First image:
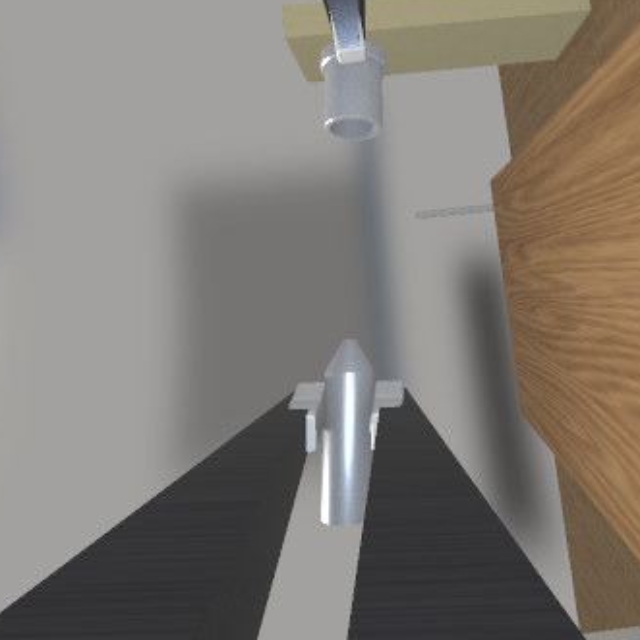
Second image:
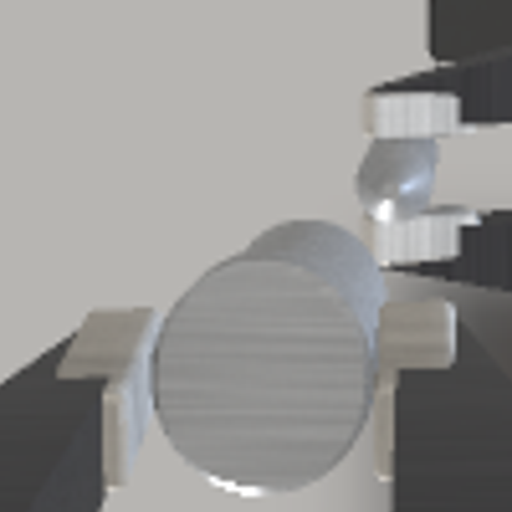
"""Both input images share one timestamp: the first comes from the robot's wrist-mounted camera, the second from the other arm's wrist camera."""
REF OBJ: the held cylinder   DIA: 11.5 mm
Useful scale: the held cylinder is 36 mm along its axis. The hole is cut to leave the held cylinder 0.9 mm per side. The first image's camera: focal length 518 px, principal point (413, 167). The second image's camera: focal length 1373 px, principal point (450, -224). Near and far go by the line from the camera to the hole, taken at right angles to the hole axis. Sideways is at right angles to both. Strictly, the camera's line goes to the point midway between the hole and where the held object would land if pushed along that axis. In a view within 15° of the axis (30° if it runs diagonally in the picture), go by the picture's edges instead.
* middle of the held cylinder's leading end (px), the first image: (350, 339)
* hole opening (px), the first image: (353, 129)
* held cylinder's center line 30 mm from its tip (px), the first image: (347, 483)
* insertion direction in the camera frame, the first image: [-0.04, -0.93, 0.36]
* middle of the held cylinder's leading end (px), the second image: (391, 192)
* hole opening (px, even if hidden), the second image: (307, 300)
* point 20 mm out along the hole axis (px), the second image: (336, 252)
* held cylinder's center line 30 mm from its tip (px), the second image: (402, 158)
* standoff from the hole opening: 56.2 mm
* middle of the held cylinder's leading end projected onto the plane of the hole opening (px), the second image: (332, 303)
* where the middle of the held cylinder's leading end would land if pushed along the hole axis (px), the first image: (351, 125)
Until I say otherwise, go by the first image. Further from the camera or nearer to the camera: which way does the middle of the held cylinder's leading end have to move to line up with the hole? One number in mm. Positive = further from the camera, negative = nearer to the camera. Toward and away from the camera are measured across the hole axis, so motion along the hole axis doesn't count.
2.5
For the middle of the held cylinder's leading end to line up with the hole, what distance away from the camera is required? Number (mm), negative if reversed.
2.5
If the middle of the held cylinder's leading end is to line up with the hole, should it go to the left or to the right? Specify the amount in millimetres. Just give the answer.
right, 0.6 mm
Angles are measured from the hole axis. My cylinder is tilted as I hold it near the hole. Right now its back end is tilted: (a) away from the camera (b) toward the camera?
a
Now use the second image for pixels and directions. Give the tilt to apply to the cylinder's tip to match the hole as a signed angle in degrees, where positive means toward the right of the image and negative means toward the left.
-2°
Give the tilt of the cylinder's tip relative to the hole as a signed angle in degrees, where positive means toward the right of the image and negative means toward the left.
+2°
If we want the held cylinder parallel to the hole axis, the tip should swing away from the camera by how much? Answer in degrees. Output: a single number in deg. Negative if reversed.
2
